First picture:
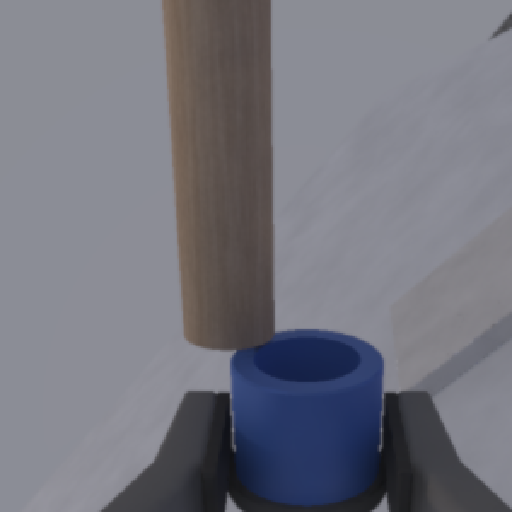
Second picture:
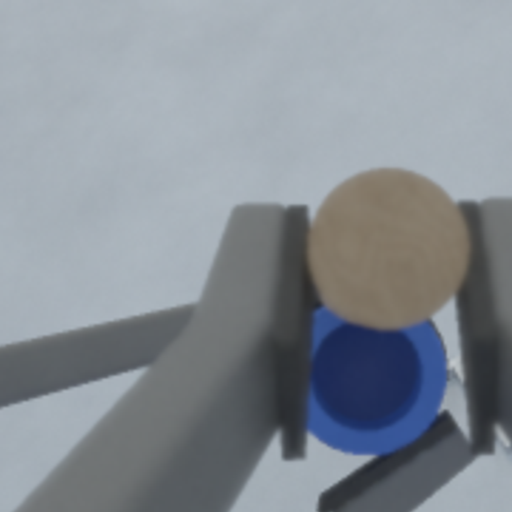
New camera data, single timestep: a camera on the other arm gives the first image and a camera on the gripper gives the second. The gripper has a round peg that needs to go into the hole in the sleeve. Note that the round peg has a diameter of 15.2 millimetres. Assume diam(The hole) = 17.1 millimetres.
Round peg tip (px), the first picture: (229, 332)
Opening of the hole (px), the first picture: (307, 358)
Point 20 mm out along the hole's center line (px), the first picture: (307, 235)
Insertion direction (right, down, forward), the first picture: [0.00, 0.88, 0.48]
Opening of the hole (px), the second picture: (366, 374)
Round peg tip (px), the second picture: (363, 273)
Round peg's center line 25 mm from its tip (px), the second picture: (369, 267)
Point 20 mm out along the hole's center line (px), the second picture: (367, 382)
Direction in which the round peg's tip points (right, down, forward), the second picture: [-0.06, 0.04, 1.00]
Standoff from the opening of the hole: 0.9 mm
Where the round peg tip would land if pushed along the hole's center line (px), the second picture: (363, 273)
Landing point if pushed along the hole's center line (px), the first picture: (229, 337)

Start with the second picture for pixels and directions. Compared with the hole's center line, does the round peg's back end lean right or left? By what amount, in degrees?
1° right

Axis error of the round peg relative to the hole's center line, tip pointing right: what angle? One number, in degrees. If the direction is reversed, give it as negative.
-1

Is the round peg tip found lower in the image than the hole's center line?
No

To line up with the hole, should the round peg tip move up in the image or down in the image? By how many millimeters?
15.4 mm down

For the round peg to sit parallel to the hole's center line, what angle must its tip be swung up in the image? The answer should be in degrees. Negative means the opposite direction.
0
